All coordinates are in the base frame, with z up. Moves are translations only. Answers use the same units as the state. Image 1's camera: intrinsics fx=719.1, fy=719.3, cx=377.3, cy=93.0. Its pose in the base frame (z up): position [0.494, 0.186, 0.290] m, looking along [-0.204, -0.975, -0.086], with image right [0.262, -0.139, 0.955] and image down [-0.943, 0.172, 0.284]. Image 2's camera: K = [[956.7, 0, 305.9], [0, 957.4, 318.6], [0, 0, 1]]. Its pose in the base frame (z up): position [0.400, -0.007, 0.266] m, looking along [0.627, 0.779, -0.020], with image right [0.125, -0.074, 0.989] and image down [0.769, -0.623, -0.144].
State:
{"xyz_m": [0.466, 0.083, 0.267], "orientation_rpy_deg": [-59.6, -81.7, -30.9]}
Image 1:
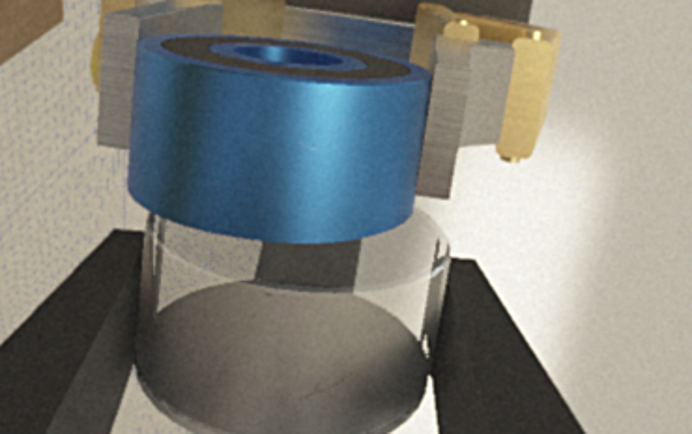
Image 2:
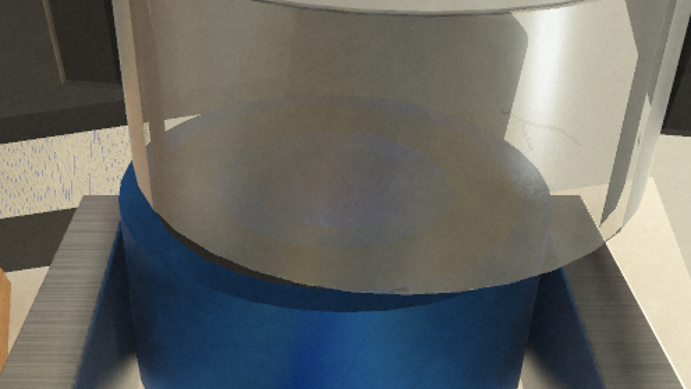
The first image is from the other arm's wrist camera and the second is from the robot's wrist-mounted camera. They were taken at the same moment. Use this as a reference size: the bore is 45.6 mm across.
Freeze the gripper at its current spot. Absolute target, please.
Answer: [0.466, 0.083, 0.267]
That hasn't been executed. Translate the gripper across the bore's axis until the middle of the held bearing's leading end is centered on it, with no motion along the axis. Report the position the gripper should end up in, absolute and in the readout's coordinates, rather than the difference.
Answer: [0.467, 0.080, 0.272]
